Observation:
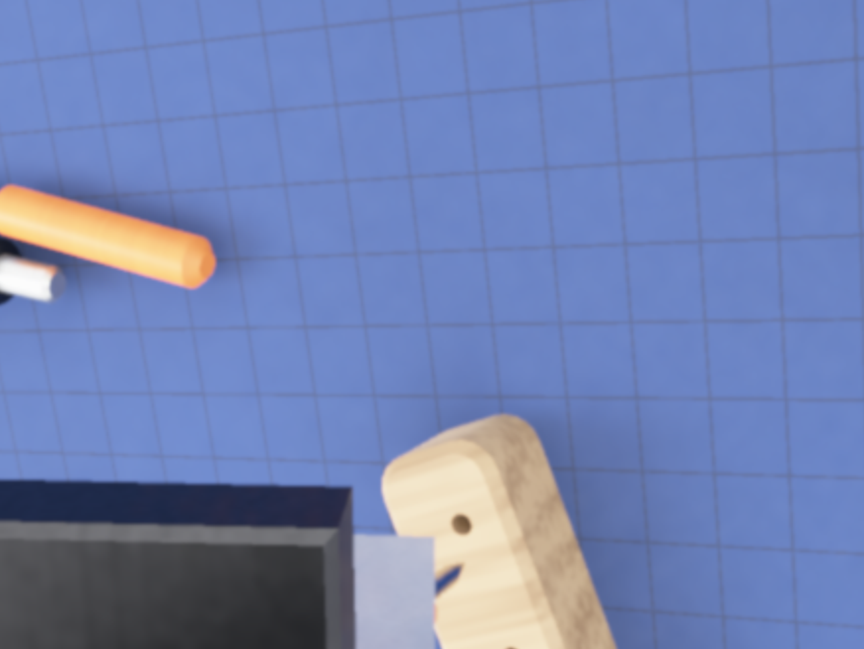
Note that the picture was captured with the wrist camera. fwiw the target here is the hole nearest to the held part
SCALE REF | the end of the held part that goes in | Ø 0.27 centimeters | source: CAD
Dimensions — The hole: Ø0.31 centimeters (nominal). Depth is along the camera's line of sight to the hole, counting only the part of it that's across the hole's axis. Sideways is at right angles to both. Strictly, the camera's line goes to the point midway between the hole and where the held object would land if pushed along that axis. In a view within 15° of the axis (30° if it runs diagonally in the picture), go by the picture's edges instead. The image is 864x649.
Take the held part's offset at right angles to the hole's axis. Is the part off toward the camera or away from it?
toward
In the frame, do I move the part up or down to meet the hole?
up
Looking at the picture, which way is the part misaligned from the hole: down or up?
Down
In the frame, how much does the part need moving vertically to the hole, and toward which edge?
4.2 mm, toward the top edge
